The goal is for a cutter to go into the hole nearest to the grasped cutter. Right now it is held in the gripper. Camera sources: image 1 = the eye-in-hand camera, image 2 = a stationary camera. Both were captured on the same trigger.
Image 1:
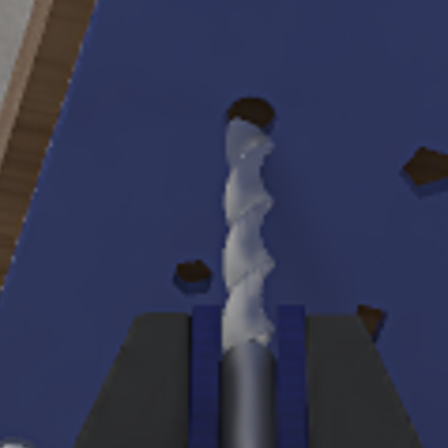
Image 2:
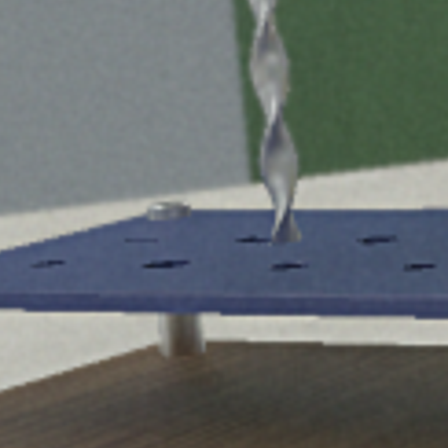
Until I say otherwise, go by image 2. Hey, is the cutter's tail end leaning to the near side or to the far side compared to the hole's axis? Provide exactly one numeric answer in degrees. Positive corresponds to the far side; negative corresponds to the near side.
0.0
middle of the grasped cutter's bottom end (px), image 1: (249, 133)
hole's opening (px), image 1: (250, 120)
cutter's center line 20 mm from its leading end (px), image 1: (249, 259)
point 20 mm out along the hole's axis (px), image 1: (250, 243)
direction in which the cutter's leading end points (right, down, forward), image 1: [0.00, -0.47, 0.88]
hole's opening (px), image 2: (289, 265)
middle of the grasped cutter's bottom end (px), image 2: (286, 241)
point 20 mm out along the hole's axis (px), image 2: (269, 60)
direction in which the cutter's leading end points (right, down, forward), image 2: [0.10, 0.99, 0.10]
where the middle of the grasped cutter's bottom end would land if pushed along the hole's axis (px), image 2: (288, 265)
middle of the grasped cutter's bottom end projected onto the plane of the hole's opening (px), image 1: (249, 120)
